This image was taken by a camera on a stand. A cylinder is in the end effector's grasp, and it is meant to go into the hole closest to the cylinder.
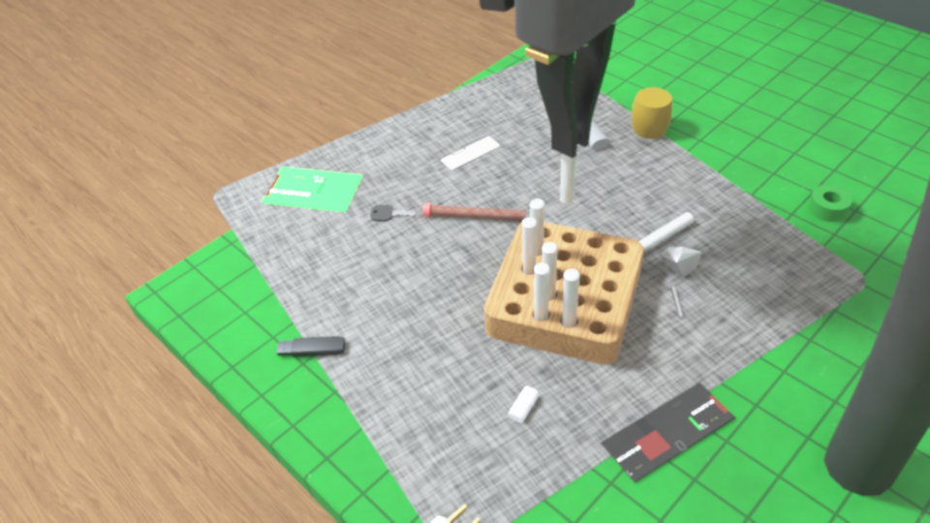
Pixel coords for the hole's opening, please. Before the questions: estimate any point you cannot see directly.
(569, 237)
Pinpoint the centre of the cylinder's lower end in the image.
(566, 200)
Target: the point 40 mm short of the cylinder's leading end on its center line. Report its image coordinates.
(568, 159)
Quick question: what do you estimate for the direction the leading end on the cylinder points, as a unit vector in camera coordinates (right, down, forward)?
[0.05, 0.77, 0.64]
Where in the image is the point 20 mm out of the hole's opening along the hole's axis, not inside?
(570, 219)
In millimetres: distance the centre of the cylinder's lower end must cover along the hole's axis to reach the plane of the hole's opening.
35.4 mm
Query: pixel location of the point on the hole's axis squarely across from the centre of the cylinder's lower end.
(571, 205)
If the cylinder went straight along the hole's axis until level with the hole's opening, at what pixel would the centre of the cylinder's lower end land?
(565, 231)
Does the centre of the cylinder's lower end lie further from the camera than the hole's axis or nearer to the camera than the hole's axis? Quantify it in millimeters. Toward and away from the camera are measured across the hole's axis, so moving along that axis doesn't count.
further, 6.1 mm
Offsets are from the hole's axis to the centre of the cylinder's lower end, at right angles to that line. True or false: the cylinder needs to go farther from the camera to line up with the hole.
False
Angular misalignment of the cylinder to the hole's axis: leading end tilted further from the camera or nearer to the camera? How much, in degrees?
nearer, 6°
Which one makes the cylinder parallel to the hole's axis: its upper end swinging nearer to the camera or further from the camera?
nearer
